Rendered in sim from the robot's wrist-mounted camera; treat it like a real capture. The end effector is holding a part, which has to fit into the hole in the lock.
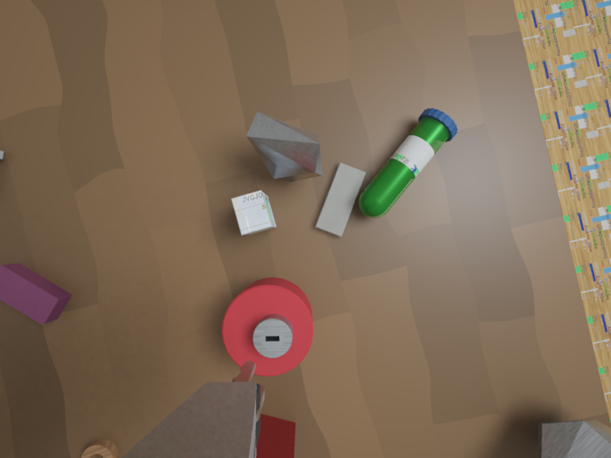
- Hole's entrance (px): x=272, y=338
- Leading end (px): x=248, y=363
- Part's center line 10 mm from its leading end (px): x=244, y=372
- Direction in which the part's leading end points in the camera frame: [0.00, 0.02, 1.00]
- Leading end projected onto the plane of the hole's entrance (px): x=258, y=339
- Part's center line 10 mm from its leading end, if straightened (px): x=244, y=372
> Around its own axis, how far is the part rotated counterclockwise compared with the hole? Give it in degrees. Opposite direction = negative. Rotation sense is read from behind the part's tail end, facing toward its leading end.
-1
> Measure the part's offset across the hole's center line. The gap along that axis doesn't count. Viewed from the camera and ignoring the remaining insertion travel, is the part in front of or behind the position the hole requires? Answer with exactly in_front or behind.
behind
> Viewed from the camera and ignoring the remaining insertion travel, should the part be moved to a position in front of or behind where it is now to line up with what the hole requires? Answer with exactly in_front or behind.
in_front
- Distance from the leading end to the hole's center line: 8.0 mm
